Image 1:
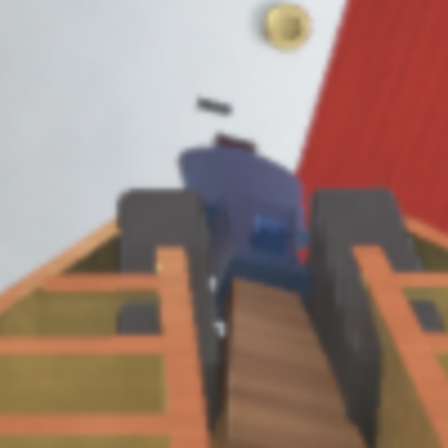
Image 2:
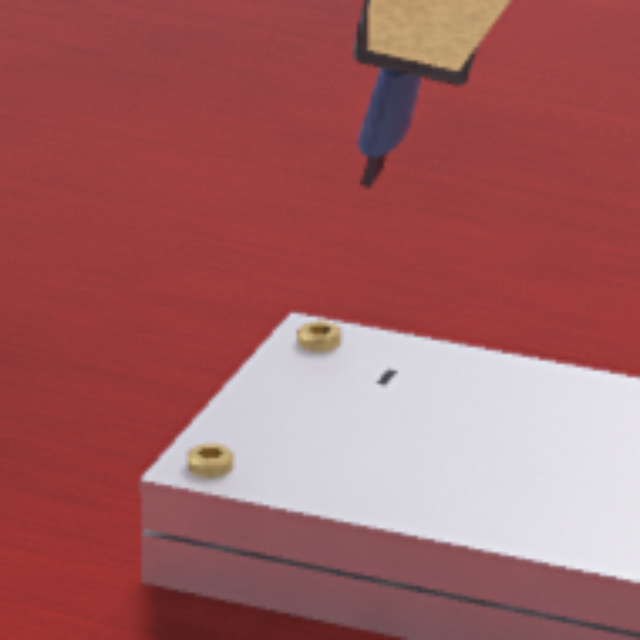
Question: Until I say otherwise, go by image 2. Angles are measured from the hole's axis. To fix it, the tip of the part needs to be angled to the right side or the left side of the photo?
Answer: It needs to be angled to the right side.
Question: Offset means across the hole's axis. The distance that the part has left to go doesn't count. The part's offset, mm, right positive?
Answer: -2.2 mm
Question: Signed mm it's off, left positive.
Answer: 2.2 mm
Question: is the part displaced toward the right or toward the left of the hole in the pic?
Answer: toward the left
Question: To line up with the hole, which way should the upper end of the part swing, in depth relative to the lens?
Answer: Away from the lens
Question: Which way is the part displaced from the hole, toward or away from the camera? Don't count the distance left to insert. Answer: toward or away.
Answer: toward
